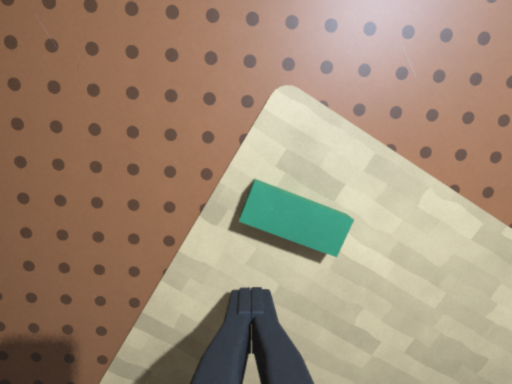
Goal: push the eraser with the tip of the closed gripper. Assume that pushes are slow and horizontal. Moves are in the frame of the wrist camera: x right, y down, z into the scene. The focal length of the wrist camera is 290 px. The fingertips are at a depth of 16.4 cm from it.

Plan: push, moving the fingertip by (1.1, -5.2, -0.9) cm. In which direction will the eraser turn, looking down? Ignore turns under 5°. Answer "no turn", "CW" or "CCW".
CW
